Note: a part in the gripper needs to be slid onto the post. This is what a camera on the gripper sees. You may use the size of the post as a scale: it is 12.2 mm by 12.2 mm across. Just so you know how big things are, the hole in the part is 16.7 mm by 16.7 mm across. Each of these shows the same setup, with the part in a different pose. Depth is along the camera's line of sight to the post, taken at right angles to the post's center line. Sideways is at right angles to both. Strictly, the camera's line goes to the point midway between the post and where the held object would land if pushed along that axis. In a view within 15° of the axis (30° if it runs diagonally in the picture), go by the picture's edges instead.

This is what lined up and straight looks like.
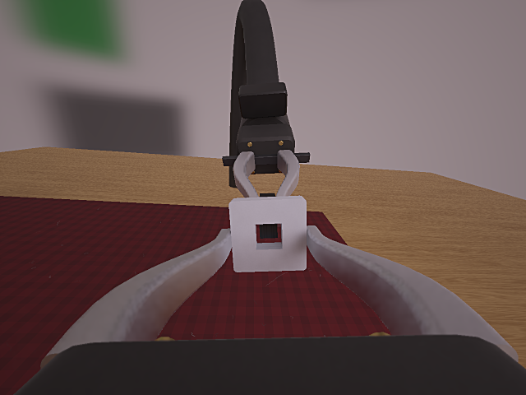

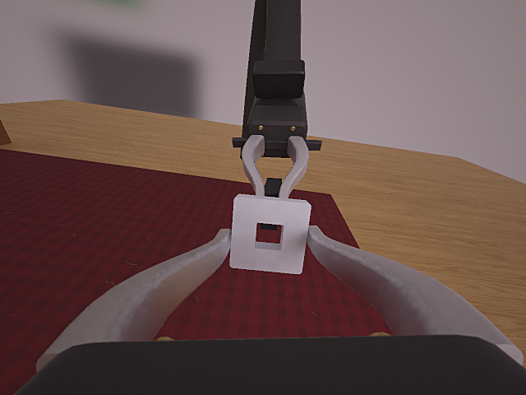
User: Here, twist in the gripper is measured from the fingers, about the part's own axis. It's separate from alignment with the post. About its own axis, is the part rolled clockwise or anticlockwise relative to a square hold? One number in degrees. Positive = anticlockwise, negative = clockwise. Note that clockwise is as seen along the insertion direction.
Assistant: -8
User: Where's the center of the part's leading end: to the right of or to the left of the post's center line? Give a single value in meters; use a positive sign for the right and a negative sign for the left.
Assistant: 0.0010
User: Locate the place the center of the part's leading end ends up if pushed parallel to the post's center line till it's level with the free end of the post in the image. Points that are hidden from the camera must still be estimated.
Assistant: (269, 224)
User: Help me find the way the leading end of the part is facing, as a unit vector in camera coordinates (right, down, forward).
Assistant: [0.02, -0.18, 0.98]

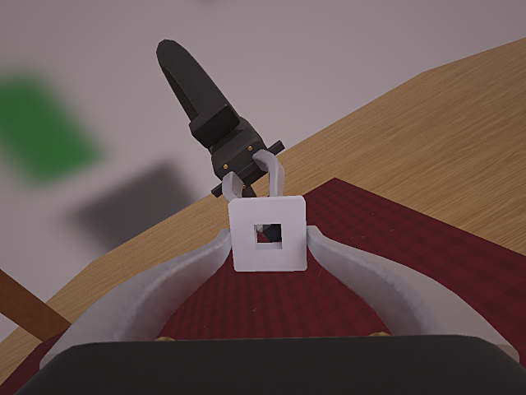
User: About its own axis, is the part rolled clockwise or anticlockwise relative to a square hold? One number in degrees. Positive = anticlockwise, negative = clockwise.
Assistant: 1
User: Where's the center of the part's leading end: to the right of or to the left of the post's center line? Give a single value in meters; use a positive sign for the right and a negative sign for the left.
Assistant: -0.0038
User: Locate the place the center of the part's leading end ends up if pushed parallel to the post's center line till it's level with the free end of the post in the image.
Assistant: (268, 229)
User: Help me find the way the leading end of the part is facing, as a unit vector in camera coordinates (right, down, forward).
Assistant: [0.08, -0.20, 0.98]

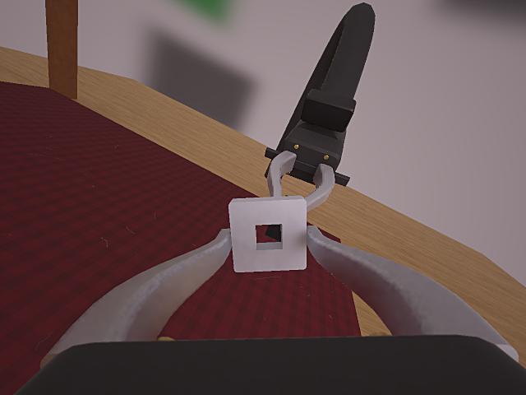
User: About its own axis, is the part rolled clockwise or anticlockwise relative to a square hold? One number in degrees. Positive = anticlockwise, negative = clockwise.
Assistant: 0
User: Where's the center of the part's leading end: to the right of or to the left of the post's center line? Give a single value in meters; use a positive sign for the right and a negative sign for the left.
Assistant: -0.0041
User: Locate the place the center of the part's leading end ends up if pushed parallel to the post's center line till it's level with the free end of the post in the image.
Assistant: (270, 227)
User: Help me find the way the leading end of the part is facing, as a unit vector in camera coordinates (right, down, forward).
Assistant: [-0.01, -0.22, 0.98]

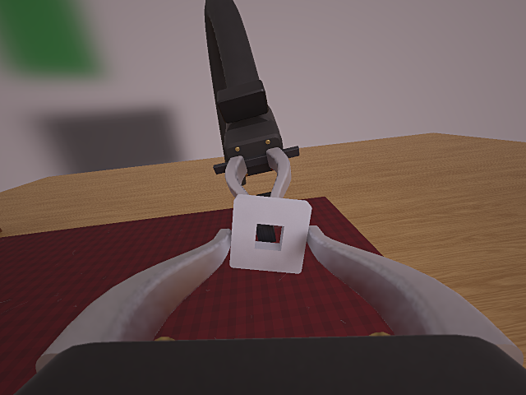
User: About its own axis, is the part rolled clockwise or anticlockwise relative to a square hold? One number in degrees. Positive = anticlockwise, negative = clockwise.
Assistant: -8
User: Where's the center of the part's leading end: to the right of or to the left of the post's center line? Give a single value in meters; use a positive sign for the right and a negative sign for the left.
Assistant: 0.0020
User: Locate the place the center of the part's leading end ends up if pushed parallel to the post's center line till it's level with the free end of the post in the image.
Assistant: (268, 228)
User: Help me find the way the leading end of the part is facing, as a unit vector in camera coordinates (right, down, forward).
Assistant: [0.01, -0.24, 0.97]

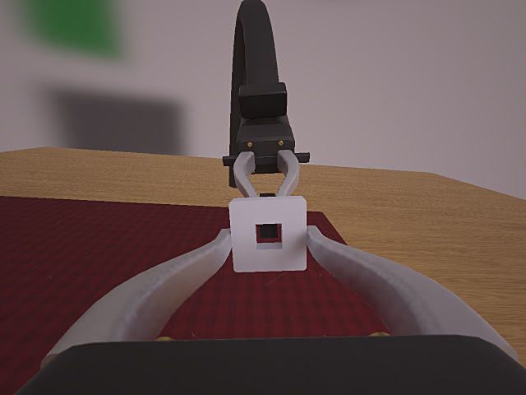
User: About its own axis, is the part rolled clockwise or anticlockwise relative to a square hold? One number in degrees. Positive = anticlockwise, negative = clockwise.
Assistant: 0
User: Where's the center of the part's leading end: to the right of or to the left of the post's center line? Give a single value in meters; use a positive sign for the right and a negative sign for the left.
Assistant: 0.0000
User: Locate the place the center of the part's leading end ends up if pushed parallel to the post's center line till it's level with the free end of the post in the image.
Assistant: (268, 229)
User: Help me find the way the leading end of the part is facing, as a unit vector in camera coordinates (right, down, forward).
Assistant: [0.02, -0.18, 0.98]

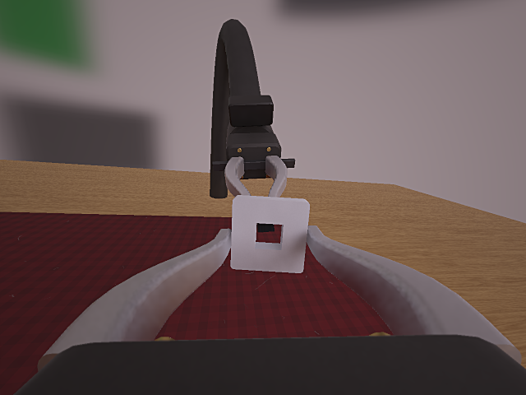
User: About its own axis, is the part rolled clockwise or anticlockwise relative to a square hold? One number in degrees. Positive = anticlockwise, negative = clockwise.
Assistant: -6
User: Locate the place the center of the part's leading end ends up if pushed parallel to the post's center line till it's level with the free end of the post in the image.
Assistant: (266, 226)
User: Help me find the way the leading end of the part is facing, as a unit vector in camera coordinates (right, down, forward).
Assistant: [0.02, -0.18, 0.98]

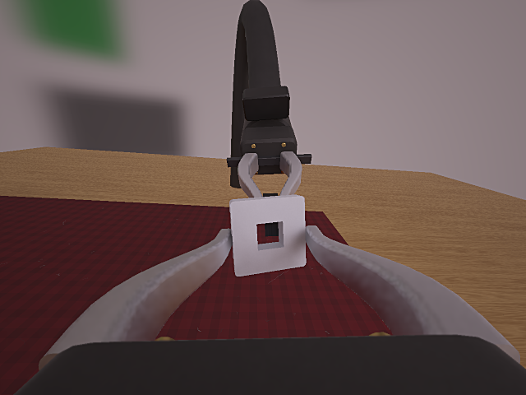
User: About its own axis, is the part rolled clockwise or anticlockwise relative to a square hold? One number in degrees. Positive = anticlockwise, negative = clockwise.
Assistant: 0
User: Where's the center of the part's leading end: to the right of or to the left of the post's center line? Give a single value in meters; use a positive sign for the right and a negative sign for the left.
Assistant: -0.0048
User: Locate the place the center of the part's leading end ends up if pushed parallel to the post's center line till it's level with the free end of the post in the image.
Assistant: (266, 226)
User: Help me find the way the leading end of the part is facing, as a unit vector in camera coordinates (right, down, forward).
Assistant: [-0.22, -0.11, 0.97]
